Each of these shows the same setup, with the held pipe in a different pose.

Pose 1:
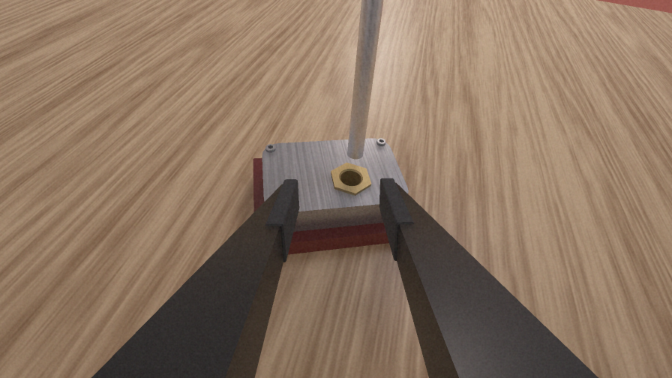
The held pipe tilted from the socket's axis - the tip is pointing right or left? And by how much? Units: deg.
Right, 2 deg

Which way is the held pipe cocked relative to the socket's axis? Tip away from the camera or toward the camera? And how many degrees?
Toward, 6 deg

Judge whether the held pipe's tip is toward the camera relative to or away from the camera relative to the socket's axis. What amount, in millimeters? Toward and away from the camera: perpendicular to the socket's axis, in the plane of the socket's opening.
Away, 12.7 mm
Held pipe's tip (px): (355, 154)
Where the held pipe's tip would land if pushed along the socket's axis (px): (353, 162)

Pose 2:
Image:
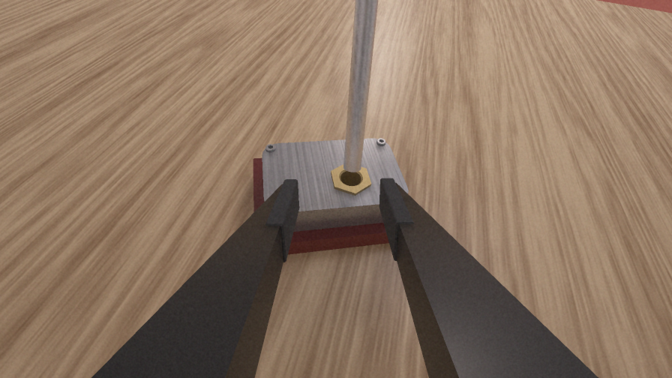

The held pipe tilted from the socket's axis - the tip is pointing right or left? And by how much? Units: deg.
Right, 4 deg

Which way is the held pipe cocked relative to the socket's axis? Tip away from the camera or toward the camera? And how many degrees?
Toward, 17 deg

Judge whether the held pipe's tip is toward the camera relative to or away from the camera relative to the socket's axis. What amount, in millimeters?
Toward, 7.2 mm
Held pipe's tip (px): (352, 167)
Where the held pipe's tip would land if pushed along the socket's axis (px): (349, 186)

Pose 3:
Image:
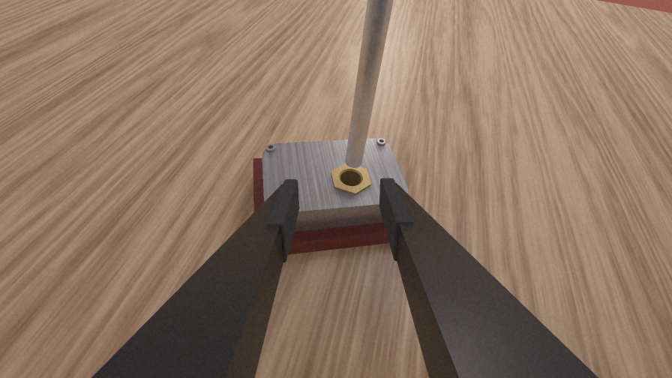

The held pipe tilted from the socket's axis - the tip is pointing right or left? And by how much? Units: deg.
0 deg

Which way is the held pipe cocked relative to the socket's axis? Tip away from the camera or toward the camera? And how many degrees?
0 deg

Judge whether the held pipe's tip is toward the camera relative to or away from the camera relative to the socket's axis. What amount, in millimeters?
0.0 mm
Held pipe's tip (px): (353, 161)
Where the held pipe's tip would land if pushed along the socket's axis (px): (351, 177)

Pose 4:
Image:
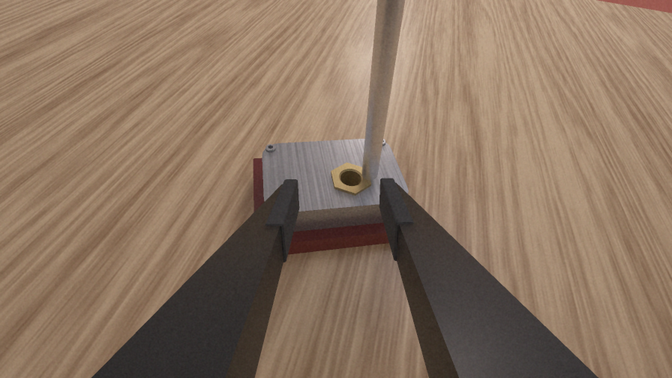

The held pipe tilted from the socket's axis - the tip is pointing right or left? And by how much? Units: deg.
Right, 4 deg

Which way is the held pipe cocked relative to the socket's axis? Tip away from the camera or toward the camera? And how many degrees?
Away, 8 deg

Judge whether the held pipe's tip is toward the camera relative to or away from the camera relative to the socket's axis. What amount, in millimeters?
Away, 4.9 mm
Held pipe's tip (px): (369, 173)
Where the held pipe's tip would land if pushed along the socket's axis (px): (369, 174)

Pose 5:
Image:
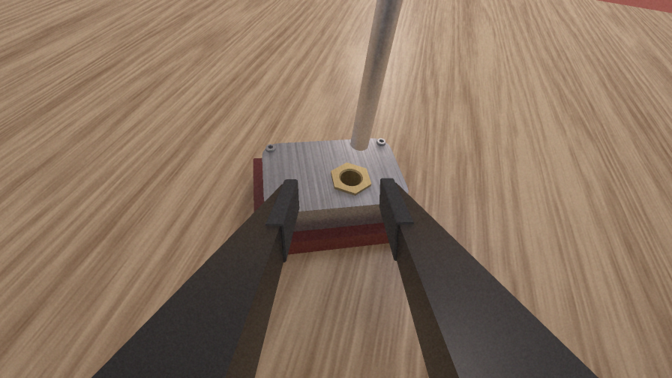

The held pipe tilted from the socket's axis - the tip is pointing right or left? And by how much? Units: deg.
Left, 2 deg

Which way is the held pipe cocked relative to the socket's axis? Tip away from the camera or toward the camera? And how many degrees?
Toward, 1 deg

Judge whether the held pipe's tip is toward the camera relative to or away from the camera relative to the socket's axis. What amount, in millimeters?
Toward, 1.0 mm
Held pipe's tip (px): (359, 144)
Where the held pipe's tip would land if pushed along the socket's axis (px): (353, 178)

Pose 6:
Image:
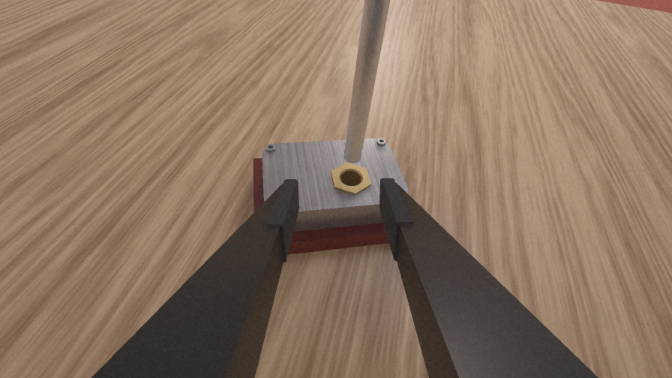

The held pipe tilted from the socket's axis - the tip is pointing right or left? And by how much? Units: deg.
0 deg

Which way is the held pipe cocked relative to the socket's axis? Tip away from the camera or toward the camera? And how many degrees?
0 deg

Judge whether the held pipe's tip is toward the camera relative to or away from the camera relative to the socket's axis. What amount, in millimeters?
Away, 0.1 mm
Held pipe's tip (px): (352, 157)
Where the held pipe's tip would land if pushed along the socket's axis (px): (349, 176)

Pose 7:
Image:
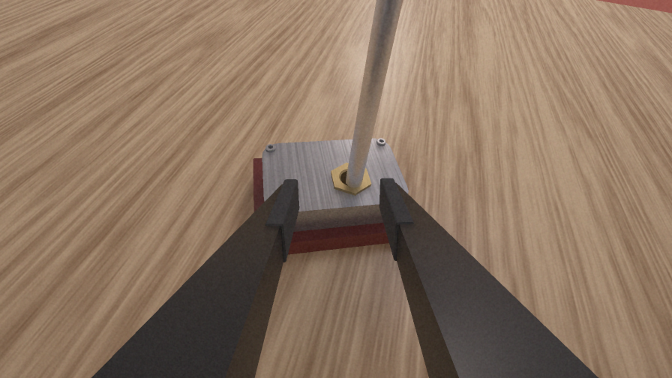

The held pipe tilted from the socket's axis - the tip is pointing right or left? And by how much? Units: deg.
Left, 1 deg

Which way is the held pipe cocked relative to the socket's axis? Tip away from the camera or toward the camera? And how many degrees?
Toward, 1 deg

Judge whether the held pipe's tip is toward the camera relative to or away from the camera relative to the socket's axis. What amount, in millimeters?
Toward, 3.7 mm
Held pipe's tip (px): (353, 181)
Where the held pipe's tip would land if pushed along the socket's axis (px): (353, 182)

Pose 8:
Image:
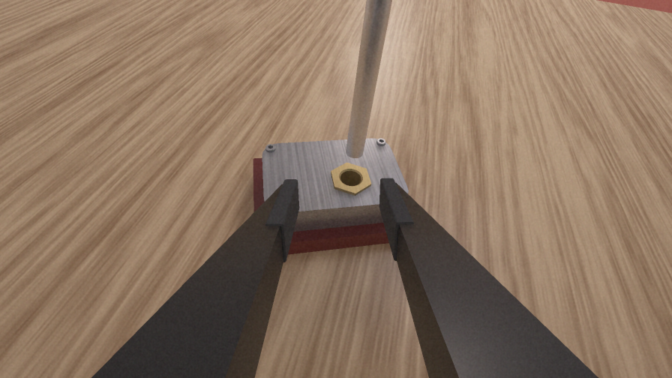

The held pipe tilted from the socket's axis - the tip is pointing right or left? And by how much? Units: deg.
0 deg

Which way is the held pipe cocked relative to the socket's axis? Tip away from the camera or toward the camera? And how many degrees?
0 deg

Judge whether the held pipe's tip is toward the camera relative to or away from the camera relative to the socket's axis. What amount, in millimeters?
Toward, 0.4 mm
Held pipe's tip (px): (354, 152)
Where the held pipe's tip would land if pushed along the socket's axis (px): (350, 177)
